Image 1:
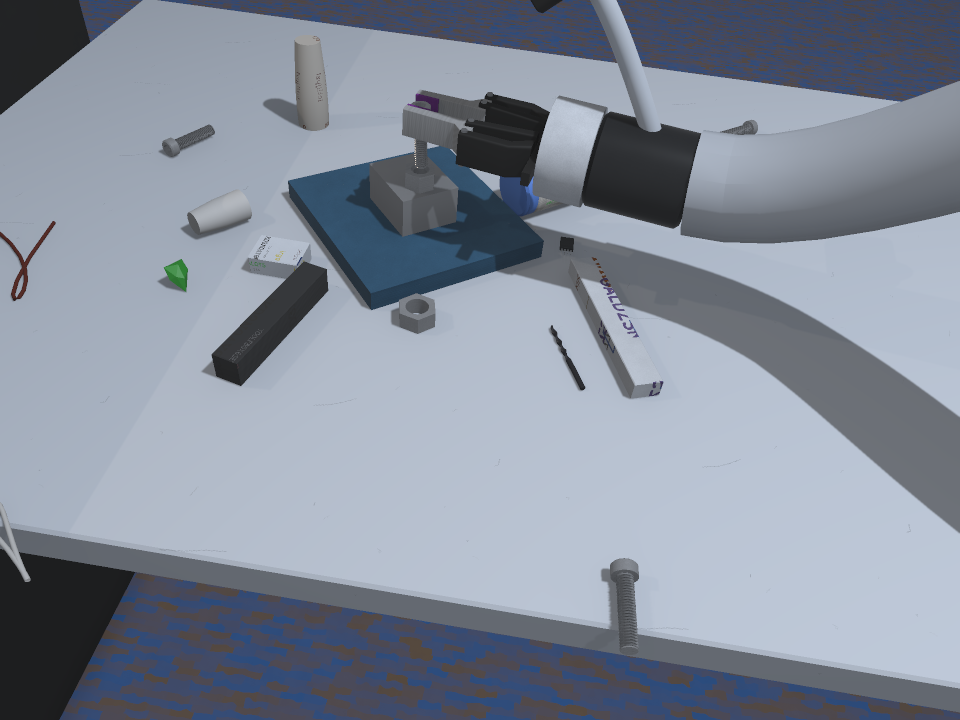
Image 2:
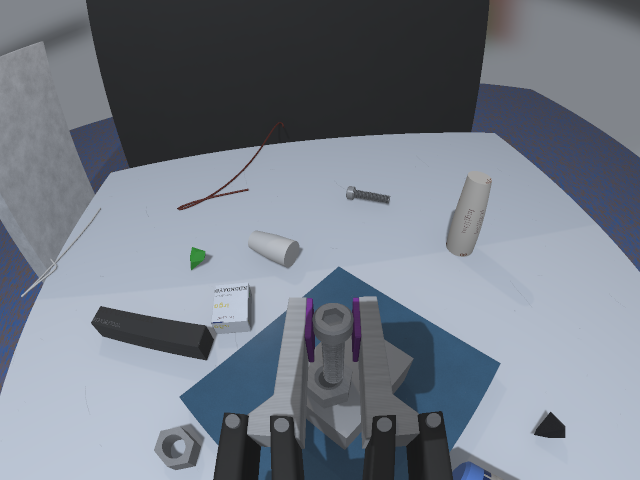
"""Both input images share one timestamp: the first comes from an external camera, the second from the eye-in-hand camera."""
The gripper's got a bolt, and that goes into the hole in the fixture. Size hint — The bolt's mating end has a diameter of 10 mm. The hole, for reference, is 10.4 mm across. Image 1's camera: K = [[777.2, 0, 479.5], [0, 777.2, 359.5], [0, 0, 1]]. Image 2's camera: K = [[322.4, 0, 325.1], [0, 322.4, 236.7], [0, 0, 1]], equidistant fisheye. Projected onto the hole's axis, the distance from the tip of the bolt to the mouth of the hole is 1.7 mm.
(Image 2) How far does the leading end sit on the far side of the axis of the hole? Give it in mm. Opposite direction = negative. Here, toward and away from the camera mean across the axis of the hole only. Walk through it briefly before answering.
Image 2: leading end at [333, 375], hole at [328, 376]
Image 1: leading end at [421, 165], hole at [420, 169]
Let g be the gap along the axis, d the offset away from image 2's camera, and s the offset to the right in image 2
s ≈ 2.4 mm
In image 2 it looks 0.7 mm out along the axis: 0.41 g + 0.91 d - 0.02 s = 0.7
In image 1 it looks 2.7 mm out along the axis: 0.86 g + 0.16 d + 0.49 s = 2.7
Solving: g = 1.8 mm, d = 0.0 mm
So: 0.0
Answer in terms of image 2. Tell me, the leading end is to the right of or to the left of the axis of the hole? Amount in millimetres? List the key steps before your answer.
Leading end at [333, 375], hole at [328, 376]
Gap along the axis ≈ 1.7 mm
Pushed straight in, it lands at [333, 376]
Its miss has a component of 4.8 px to the right
Scale that way ≈ 2.0 px/mm
Offset = 4.8 / 2.0 = 2.4 mm
So: 2.4 mm right
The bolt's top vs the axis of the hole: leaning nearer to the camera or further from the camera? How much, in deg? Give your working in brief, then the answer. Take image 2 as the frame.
Leading end at [333, 375]
30 mm back along its center line: [333, 344]
If it were straight, that would be at [333, 346]
The difference has a component of 2.4 px further from the camera
At about 2.03 px/mm, that's 2.4 / 2.03 = 1.2 mm
Its top leans asin(1.2 / 30) = 2° that way, so its leading end points nearer to the camera
So: 2° further
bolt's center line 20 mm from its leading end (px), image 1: [420, 141]
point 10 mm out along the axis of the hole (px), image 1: [420, 157]
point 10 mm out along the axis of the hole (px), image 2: [328, 368]
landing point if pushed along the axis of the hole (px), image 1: [421, 167]
